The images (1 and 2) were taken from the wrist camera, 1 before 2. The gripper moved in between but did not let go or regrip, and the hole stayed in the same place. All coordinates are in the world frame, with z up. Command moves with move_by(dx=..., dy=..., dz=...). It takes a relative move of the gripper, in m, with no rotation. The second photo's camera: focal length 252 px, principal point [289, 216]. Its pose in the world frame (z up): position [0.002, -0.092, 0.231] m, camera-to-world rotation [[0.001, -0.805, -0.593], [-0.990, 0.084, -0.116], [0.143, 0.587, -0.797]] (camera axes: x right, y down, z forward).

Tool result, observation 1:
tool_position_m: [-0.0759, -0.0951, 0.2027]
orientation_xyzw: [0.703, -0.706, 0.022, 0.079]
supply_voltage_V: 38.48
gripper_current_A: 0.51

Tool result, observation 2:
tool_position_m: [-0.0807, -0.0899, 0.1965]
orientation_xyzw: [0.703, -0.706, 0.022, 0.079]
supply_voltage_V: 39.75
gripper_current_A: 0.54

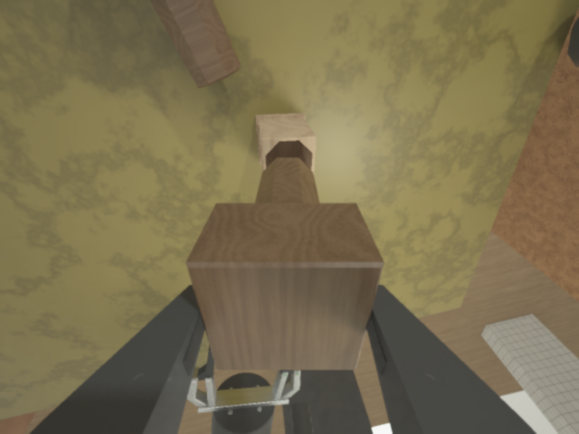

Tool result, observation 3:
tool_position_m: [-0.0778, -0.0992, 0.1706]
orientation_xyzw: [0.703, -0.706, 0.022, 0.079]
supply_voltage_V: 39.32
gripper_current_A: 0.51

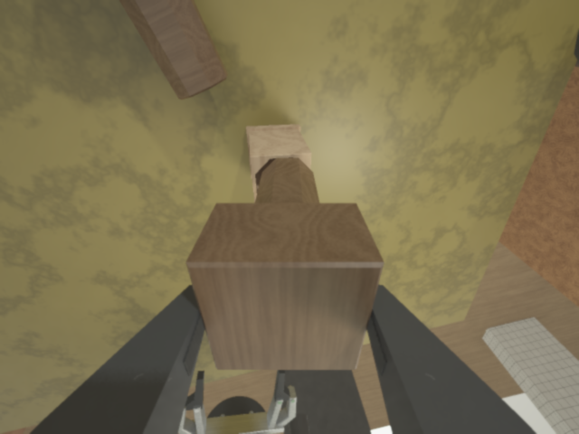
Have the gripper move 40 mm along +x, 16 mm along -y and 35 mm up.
move_by(dx=0.0400, dy=-0.0160, dz=0.0350)
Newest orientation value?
[0.703, -0.706, 0.022, 0.079]
